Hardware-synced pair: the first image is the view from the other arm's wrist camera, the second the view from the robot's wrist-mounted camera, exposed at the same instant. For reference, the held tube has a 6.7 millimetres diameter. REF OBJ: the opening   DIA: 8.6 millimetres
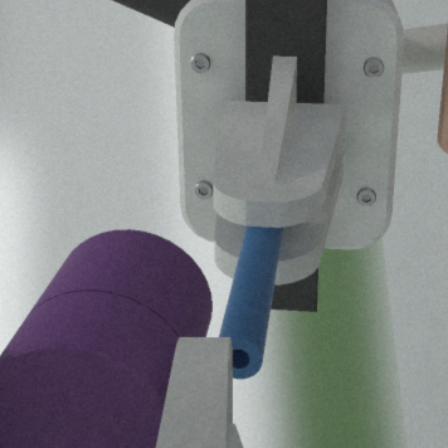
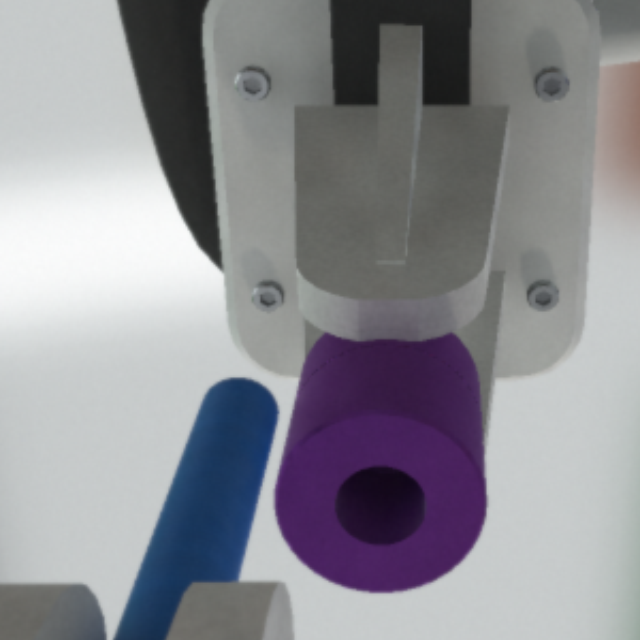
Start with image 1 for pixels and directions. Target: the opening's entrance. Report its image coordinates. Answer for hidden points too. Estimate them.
[135, 298]
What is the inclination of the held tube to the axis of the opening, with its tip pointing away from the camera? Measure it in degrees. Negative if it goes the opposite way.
0
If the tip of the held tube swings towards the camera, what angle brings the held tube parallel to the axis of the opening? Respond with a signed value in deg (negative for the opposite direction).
0
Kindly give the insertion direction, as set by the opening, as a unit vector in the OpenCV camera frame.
[-0.10, 0.35, -0.93]
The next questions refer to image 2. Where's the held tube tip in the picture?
[240, 412]
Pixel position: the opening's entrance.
[380, 506]
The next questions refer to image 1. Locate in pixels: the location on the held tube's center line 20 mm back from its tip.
[253, 282]
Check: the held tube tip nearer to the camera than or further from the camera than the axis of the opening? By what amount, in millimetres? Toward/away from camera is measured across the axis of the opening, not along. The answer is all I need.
8 mm further
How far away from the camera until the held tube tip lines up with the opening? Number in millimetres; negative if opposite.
-8
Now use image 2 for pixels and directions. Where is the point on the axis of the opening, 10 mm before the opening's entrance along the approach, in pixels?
[375, 568]
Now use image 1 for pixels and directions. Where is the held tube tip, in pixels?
[238, 359]
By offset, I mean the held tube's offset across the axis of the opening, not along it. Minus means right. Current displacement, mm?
-15 mm
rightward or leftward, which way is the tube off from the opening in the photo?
rightward
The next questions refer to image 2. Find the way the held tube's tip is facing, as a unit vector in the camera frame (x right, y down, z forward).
[-0.03, -0.37, 0.93]
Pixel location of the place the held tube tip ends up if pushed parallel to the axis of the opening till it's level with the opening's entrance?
[247, 387]
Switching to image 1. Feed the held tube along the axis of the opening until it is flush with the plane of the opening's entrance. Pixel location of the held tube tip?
[233, 381]
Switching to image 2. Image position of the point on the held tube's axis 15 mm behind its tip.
[211, 504]
